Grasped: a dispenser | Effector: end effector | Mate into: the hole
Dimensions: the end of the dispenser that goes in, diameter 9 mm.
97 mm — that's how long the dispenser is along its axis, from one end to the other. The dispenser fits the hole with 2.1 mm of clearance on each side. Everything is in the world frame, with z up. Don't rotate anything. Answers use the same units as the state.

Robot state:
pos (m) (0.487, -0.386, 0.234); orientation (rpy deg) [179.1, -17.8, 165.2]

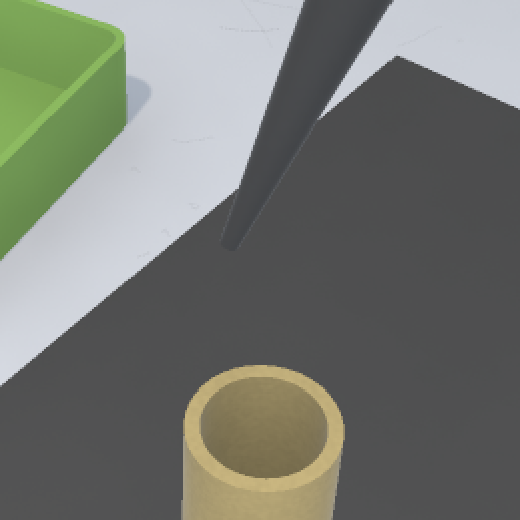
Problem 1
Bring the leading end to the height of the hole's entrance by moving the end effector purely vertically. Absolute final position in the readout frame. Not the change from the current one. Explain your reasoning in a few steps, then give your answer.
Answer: Now at (0.487, -0.386, 0.234)
Move by (0.000, 0.000, -0.026)
x: 0.487 + 0.000 = 0.487
y: -0.386 + 0.000 = -0.386
z: 0.234 - 0.026 = 0.208
Answer: (0.487, -0.386, 0.208)
